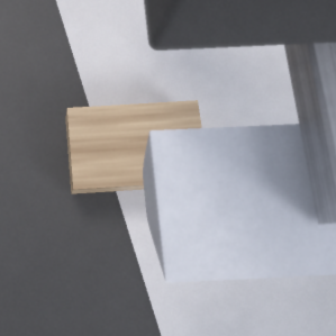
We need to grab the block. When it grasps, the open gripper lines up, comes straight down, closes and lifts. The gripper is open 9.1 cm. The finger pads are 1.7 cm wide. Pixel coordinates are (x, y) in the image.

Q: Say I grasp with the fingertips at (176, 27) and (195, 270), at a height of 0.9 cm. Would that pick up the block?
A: Yes
